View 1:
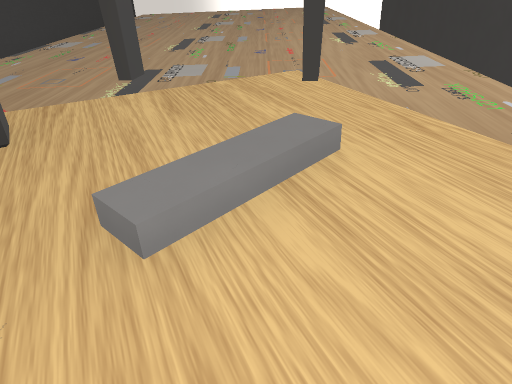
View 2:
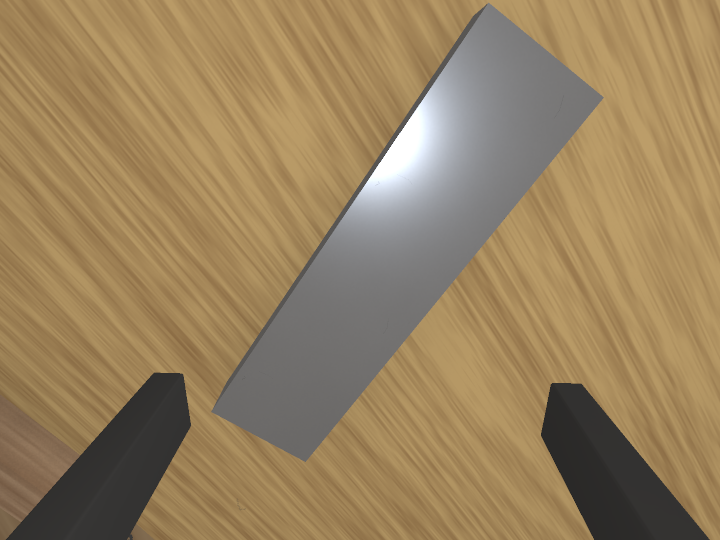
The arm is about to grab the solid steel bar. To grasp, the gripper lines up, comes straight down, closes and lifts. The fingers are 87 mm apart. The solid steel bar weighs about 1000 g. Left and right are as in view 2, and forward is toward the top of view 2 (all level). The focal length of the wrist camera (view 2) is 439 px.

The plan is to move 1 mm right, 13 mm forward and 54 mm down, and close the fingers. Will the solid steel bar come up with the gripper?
No
